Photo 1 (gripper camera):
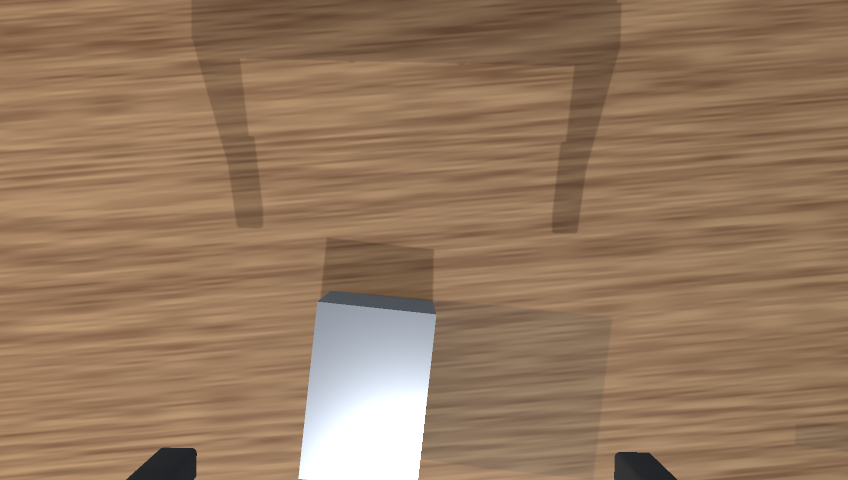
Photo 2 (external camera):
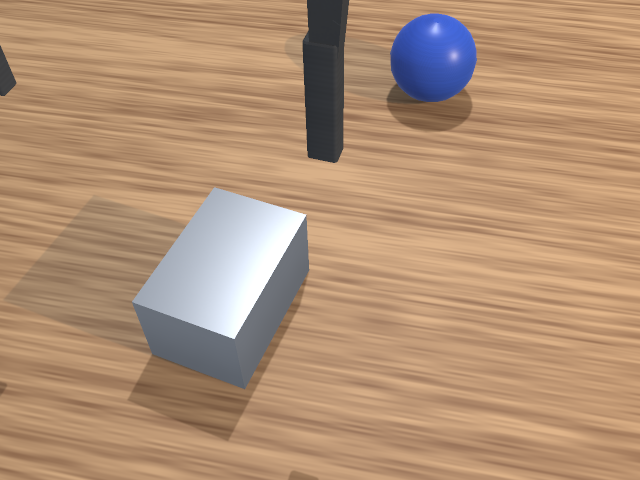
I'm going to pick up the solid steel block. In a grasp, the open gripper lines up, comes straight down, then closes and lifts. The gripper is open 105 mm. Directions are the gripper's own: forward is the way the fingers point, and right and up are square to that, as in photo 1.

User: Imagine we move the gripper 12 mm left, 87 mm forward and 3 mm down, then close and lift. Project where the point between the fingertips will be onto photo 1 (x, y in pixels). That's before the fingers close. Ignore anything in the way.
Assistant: (378, 385)

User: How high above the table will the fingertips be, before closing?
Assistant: 15 mm

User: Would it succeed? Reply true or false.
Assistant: true

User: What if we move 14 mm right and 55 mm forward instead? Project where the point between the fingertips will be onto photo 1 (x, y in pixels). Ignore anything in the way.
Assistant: (448, 403)

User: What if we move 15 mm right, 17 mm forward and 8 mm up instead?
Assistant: (460, 413)
